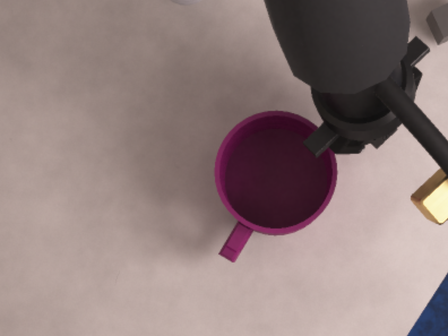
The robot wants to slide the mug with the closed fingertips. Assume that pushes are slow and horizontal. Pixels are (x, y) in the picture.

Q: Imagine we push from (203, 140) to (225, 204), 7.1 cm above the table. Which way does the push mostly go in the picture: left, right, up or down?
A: down

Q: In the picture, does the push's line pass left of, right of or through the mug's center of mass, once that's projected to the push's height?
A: Left of it

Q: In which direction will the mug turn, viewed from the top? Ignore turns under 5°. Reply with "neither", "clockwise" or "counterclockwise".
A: counterclockwise
